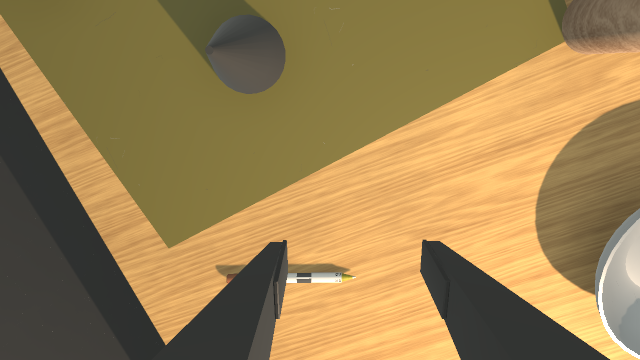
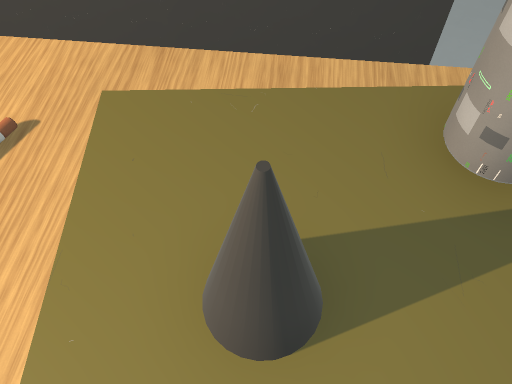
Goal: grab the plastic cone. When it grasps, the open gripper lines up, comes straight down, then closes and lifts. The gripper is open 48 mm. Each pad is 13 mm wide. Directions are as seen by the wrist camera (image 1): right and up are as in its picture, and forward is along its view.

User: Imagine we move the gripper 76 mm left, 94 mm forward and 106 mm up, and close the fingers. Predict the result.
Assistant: It's held firmly, and lifts cleanly.

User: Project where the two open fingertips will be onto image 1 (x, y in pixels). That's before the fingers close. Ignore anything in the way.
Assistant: [176, 51] and [255, 50]
